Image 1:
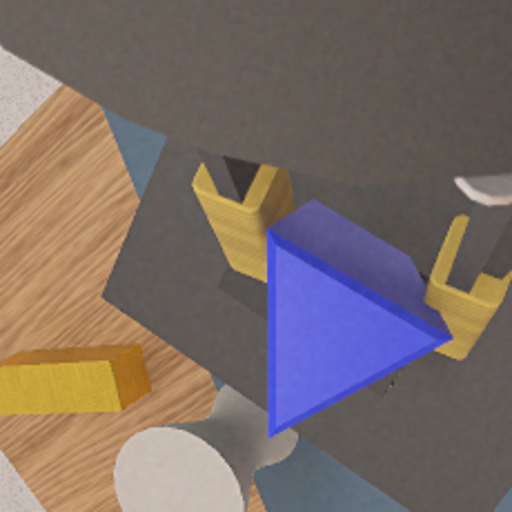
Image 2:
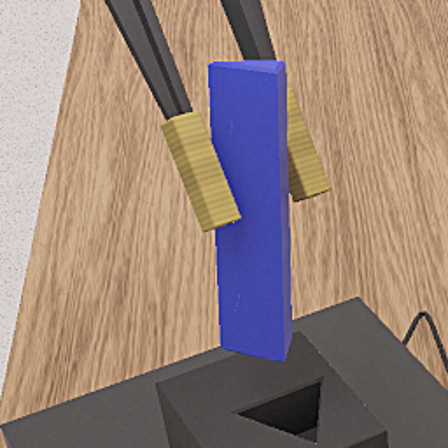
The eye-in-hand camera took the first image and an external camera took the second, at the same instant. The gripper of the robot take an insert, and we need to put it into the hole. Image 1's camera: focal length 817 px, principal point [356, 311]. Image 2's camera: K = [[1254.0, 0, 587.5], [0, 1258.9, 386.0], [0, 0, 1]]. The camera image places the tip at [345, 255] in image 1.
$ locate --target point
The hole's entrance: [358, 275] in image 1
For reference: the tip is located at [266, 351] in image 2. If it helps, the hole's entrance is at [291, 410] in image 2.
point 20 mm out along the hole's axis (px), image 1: [334, 293]
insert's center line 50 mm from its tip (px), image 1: [340, 281]
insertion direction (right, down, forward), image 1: [0.32, -0.29, 0.90]
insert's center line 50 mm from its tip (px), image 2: [262, 220]
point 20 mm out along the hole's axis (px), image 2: [285, 370]
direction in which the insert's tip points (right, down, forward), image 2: [-0.06, 0.93, 0.35]
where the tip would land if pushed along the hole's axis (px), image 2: [272, 395]
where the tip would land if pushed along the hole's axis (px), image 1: [371, 237]

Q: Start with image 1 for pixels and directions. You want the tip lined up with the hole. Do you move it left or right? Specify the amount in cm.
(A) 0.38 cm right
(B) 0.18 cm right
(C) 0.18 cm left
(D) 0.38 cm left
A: D

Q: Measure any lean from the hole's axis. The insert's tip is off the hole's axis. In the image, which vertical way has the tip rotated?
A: Down

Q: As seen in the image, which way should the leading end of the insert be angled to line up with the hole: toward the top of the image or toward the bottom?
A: top

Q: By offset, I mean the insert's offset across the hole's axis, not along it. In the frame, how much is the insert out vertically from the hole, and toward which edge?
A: 11.3 mm, toward the top edge

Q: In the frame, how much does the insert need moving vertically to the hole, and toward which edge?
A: 11.3 mm, toward the bottom edge

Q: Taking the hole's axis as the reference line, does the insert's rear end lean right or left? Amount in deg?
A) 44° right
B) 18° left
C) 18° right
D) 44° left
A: C

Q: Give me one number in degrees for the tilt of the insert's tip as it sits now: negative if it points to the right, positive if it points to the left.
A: +18°
